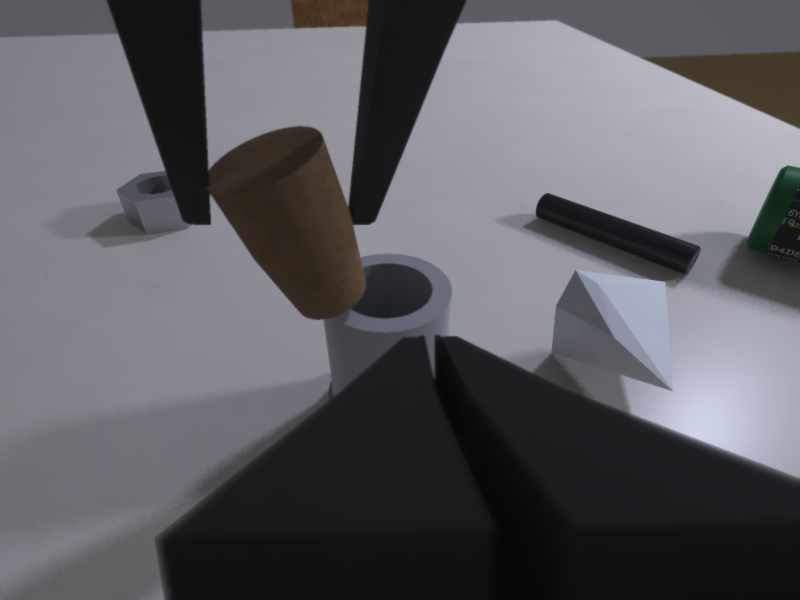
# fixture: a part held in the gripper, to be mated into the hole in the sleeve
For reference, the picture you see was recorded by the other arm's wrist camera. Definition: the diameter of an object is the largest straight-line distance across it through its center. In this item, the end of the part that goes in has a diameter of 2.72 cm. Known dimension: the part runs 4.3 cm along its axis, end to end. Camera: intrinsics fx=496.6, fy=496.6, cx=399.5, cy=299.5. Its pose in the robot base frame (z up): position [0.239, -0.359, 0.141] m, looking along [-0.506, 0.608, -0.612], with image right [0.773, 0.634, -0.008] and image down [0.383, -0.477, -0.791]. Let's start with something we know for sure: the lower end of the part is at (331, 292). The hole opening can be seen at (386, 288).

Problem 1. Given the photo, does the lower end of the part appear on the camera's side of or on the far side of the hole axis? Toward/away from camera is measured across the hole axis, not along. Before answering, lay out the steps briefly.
Tip at (331, 292), hole at (386, 288)
Gap along the axis ≈ 3.0 mm
Pushed straight in, it lands at (332, 301)
Its miss has a component of 8.3 px towards the camera
Scale that way ≈ 2.05 px/mm
Offset = 8.3 / 2.05 = 4.0 mm
So: Camera's side
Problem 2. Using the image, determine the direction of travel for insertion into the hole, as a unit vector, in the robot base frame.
[0.00, 0.00, -1.00]
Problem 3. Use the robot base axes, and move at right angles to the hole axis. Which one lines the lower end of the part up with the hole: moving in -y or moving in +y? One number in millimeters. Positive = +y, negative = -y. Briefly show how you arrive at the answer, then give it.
Move right ≈ 16.1 mm, along [0.70, 0.71, 0.00]
Move away from the camera ≈ 4.0 mm, along [-0.71, 0.70, 0.00]
y: 16.1 × 0.71 + 4.0 × 0.7 = 14.2 mm
So: 14.2
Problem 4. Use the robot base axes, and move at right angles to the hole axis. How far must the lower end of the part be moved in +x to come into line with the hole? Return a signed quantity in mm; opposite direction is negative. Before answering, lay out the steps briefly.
Move right ≈ 16.1 mm, along [0.70, 0.71, 0.00]
Move away from the camera ≈ 4.0 mm, along [-0.71, 0.70, 0.00]
x: 16.1 × 0.7 + 4.0 × -0.71 = 8.4 mm
So: 8.4
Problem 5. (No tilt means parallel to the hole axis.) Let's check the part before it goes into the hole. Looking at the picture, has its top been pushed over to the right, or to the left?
Left
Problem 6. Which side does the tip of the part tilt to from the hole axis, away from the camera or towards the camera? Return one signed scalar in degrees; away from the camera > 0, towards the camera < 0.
4
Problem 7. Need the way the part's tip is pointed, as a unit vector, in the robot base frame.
[0.14, 0.24, -0.96]
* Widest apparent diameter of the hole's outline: 92 px
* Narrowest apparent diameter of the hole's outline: 55 px
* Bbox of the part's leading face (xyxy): [296, 268, 365, 319]
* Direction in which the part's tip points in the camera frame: [0.27, 0.70, 0.66]
